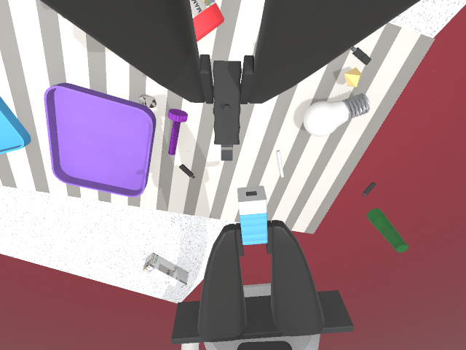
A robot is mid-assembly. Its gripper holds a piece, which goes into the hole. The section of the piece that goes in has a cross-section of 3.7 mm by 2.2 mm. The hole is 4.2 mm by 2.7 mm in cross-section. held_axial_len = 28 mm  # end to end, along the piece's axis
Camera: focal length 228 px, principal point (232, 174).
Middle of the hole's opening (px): (251, 193)
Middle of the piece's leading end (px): (226, 159)
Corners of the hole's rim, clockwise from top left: (245, 191), (256, 191), (257, 195), (246, 196)
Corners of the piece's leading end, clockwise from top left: (221, 158), (232, 158), (232, 160), (220, 160)
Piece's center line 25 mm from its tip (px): (227, 74)
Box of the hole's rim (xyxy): [245, 191, 257, 196]
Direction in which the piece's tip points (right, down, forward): [-0.02, 0.92, 0.39]
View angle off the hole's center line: 53°
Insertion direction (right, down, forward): [0.09, 0.84, 0.53]
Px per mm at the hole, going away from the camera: 1.6
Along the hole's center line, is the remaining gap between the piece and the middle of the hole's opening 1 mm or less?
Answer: No
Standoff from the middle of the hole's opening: 1.94 cm
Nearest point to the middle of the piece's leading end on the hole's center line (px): (248, 148)
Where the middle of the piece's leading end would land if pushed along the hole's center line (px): (232, 206)
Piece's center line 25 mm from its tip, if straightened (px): (216, 75)
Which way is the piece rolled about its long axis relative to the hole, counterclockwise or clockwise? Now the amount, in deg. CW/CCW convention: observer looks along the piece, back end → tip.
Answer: Hard to tell from this view: somewhere between 17° clockwise and 24° counterclockwise. A closer look or another angle would help.
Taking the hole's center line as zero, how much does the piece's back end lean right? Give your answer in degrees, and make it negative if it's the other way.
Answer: +6
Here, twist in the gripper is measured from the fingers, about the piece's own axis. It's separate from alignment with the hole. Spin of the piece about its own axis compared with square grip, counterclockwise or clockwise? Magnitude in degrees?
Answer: Can't tell exactly from this view: probably between 30° clockwise and 10° counterclockwise. I'd look again from closer, or from another side.
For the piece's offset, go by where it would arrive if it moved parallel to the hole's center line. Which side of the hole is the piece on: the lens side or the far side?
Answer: the lens side
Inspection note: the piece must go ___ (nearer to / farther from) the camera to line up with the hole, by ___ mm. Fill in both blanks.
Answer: Farther from, 6.6 mm
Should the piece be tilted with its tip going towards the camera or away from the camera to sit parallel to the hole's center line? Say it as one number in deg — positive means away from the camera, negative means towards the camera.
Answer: +9
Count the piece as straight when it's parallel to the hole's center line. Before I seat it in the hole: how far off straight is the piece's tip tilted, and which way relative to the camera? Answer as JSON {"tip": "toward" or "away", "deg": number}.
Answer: {"tip": "toward", "deg": 9}
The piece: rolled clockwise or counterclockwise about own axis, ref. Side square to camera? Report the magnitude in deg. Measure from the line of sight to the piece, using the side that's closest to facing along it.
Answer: Hard to tell from this view: somewhere between 33° clockwise and 8° counterclockwise. I'd look again from closer, or from another side.
